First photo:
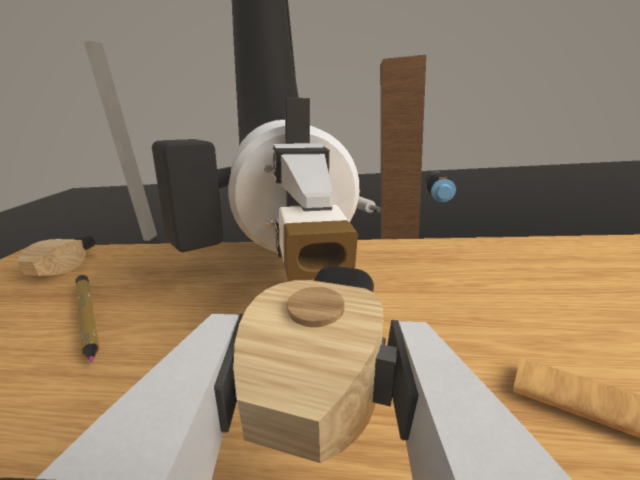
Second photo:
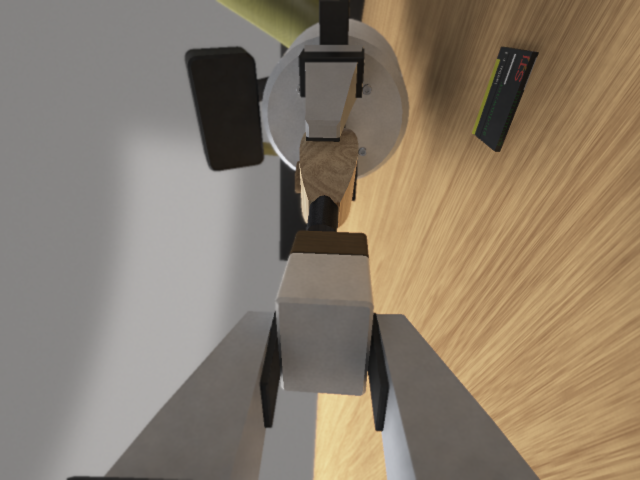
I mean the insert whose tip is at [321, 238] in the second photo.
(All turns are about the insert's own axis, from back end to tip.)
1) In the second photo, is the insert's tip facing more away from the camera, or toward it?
Toward

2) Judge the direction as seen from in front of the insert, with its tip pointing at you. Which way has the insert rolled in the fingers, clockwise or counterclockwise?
Clockwise

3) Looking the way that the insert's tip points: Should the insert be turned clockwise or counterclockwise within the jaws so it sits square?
Clockwise
